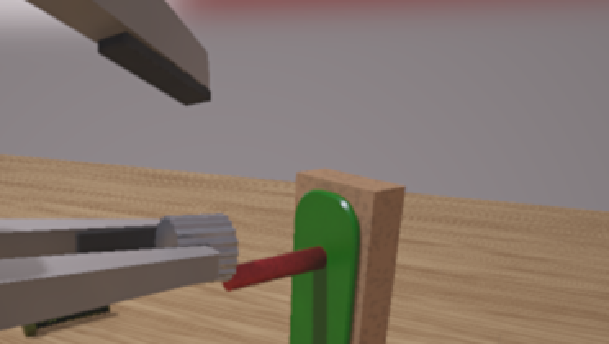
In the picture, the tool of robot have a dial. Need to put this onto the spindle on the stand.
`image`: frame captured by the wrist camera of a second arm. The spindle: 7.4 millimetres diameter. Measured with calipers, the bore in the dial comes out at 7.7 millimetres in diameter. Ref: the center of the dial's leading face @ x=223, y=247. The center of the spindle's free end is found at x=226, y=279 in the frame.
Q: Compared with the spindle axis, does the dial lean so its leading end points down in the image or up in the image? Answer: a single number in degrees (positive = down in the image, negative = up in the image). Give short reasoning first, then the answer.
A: Leading end at x=223, y=247
10 mm back along its center line: x=190, y=250
If it were straight, that would be at x=191, y=254
The difference has a component of 4.0 px up in the image
At about 3.68 px/mm, that's 4.0 / 3.68 = 1.1 mm
Its back end leans asin(1.1 / 10) = 6° that way, so its leading end points down in the image
=> 6
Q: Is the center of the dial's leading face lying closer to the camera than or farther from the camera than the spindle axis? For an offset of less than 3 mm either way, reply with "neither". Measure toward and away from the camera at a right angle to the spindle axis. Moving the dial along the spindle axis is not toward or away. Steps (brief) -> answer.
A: Leading end at x=223, y=247, spindle at x=226, y=279
Gap along the axis ≈ 1.2 mm
Pushed straight on, it lands at x=226, y=247
Its miss has a component of 7.0 px closer to the camera
Scale that way ≈ 1.68 px/mm
Offset = 7.0 / 1.68 = 4.2 mm
=> closer
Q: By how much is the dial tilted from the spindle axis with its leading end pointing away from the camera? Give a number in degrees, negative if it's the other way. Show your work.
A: Leading end at x=223, y=247
10 mm back along its center line: x=190, y=250
If it were straight, that would be at x=191, y=254
The difference has a component of 0.5 px farther from the camera
At about 1.58 px/mm, that's 0.5 / 1.58 = 0.3 mm
Its back end leans asin(0.3 / 10) = 2° that way, so its leading end points closer to the camera
=> -2
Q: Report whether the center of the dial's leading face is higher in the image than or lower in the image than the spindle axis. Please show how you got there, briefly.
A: Leading end at x=223, y=247, spindle at x=226, y=279
Gap along the axis ≈ 1.2 mm
Pushed straight on, it lands at x=226, y=247
Its miss has a component of 31.5 px up in the image
Scale that way ≈ 3.5 px/mm
Offset = 31.5 / 3.5 = 9.0 mm
=> higher
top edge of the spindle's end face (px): x=223, y=266
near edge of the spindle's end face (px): x=232, y=278
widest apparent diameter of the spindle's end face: 25 px
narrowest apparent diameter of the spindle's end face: 12 px
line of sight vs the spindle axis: 61 degrees
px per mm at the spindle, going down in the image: 3.4
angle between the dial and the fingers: 2 degrees
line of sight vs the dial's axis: 64 degrees
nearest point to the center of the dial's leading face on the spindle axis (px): x=223, y=280
